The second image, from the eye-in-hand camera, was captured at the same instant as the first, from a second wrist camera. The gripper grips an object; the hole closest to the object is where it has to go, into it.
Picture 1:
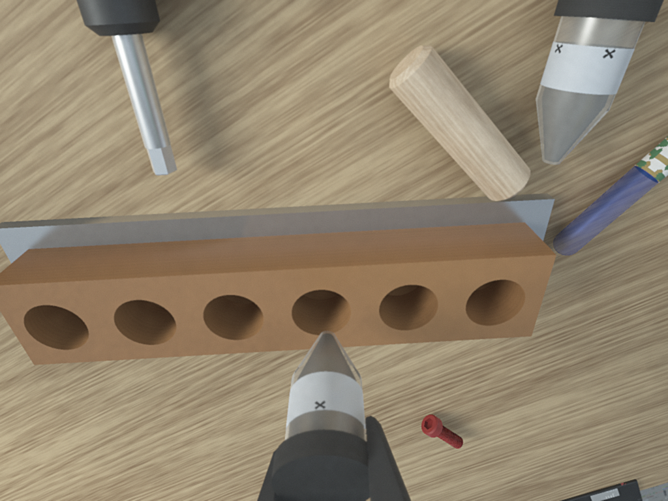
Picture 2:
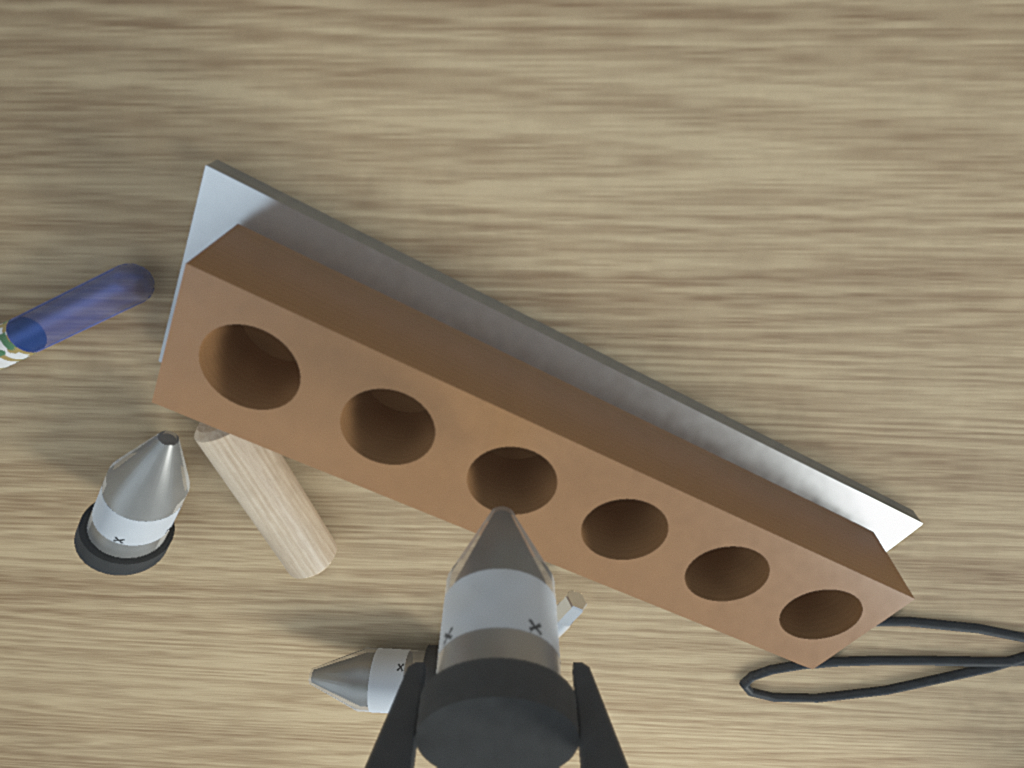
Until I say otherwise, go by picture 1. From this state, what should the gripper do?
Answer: Tilt the object's back end 2 degrees to the right, pivoting on its tip. Move the object 2.1 mm to the left. Then slide it straight in.
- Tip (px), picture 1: (327, 336)
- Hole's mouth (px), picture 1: (321, 313)
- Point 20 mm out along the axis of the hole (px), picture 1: (322, 350)
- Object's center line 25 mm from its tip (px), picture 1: (326, 393)
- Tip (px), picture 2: (501, 515)
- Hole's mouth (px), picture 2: (511, 482)
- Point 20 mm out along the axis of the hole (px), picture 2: (508, 540)
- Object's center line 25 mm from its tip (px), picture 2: (500, 602)
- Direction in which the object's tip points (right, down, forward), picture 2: [0.00, -0.55, 0.84]
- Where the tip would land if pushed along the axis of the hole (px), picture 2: (504, 478)
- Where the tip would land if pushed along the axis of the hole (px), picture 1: (326, 313)

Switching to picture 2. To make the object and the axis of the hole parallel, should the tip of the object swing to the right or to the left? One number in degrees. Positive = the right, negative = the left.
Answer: 3
